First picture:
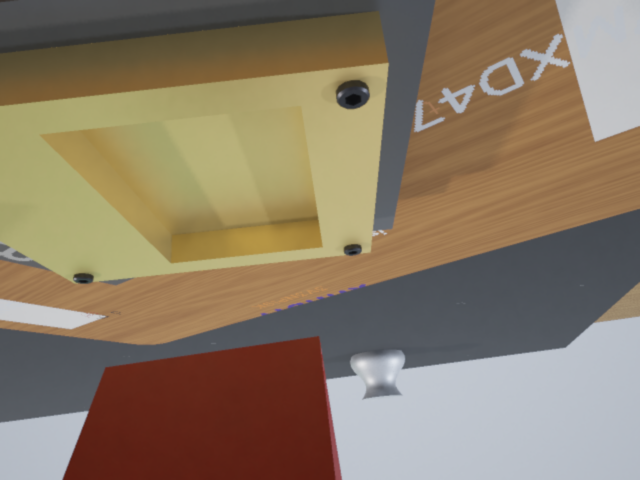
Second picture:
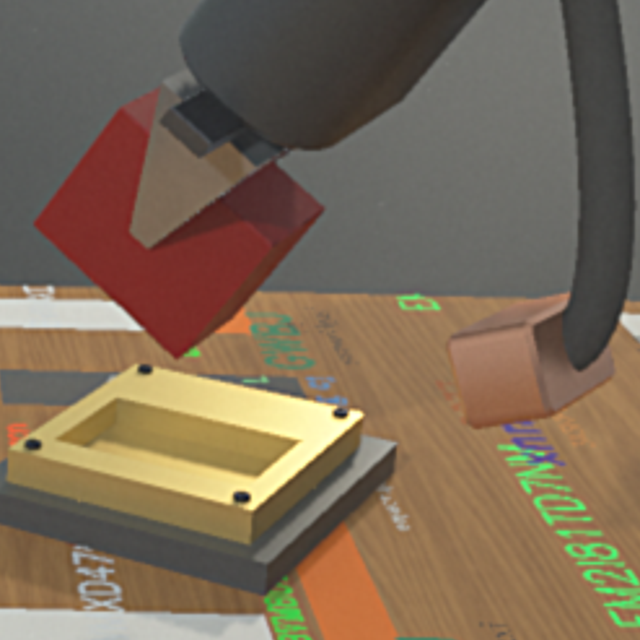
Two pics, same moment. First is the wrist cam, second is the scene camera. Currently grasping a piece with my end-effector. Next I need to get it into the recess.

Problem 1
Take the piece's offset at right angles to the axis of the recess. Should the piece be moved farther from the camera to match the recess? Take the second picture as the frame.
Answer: No
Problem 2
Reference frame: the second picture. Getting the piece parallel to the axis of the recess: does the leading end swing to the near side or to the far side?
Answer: Near side
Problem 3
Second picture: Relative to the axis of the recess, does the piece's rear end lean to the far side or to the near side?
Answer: Near side
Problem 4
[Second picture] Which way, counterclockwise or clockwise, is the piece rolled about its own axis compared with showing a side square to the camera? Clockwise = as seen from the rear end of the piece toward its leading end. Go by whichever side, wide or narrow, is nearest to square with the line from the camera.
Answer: Clockwise
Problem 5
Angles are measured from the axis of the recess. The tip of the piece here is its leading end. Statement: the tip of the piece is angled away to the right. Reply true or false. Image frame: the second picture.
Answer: false
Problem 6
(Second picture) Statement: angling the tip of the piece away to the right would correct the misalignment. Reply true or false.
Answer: true
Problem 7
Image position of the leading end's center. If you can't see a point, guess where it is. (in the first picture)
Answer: [244, 443]
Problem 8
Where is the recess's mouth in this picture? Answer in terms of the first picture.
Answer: [218, 205]
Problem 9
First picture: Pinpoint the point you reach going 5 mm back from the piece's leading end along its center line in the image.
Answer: [243, 464]
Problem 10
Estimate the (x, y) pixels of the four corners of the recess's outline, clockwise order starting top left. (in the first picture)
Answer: [38, 134], [301, 105], [322, 247], [171, 263]
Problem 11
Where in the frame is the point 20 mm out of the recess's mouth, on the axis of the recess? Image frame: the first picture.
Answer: [219, 290]
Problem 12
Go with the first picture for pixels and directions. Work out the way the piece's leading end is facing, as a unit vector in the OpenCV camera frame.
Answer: [-0.09, -0.54, 0.84]
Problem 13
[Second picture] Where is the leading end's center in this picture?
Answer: [133, 273]
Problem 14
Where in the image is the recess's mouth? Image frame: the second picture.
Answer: [178, 440]
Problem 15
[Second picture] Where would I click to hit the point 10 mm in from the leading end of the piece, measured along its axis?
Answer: [150, 251]
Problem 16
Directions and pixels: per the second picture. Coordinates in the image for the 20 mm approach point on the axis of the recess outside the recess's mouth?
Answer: [182, 378]
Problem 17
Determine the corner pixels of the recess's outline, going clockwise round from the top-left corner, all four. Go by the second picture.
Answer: [53, 439], [116, 397], [302, 440], [246, 487]
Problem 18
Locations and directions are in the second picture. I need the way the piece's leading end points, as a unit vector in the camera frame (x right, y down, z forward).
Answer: [-0.47, 0.69, 0.55]
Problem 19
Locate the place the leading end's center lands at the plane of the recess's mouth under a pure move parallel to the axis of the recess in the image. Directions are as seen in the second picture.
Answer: [124, 428]
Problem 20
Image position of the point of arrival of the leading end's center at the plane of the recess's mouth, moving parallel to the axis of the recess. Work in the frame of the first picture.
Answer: [239, 236]
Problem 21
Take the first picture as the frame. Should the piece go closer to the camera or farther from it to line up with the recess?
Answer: Closer
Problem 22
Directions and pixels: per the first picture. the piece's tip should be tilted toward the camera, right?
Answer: yes
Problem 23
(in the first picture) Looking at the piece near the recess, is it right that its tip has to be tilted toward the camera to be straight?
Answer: Yes
